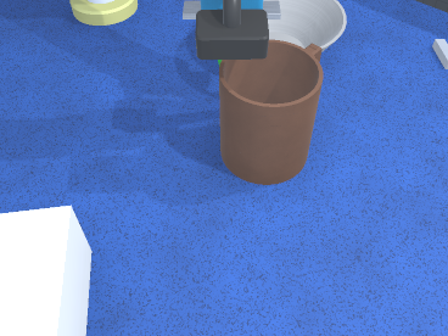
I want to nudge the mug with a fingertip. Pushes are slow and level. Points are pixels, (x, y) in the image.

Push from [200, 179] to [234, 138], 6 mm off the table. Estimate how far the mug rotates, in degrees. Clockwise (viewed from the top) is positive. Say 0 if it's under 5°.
25
